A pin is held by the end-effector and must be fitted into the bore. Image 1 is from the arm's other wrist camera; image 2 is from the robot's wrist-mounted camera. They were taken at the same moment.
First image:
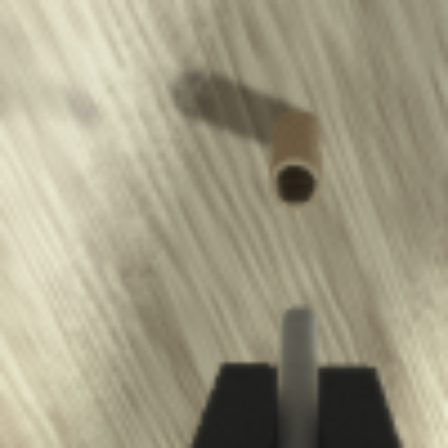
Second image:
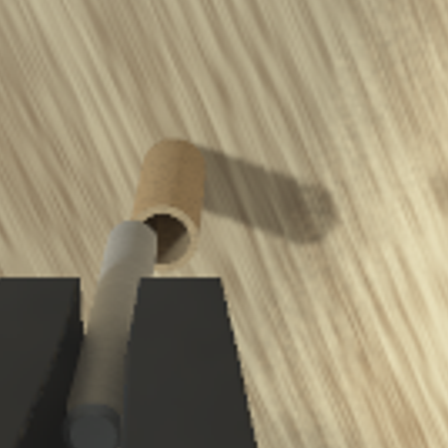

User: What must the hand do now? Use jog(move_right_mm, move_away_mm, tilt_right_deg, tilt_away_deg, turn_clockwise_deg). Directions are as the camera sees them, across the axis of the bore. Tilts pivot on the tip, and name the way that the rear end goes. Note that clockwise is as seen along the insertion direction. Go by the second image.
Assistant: jog(4.0, 12.2, 0, 0, 0)
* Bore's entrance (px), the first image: [295, 185]
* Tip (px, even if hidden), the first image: [299, 319]
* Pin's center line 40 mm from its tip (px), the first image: [297, 437]
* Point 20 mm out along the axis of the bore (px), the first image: [293, 223]
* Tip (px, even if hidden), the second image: [133, 241]
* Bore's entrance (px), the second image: [162, 239]
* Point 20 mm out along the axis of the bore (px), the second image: [154, 291]
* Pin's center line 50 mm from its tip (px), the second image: [95, 424]
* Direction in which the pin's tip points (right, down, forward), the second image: [0.00, -0.43, 0.90]
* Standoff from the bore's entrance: 33 mm
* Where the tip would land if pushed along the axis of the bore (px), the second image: [150, 157]
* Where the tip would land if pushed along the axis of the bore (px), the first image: [301, 245]
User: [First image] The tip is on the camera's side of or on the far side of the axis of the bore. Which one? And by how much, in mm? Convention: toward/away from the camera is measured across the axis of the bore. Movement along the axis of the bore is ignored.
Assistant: Far side, 13 mm
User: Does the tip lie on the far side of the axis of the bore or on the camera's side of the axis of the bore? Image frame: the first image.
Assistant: Far side
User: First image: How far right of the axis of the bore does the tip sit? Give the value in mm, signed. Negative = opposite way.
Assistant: 2
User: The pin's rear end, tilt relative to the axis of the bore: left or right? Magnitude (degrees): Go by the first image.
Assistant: 0°
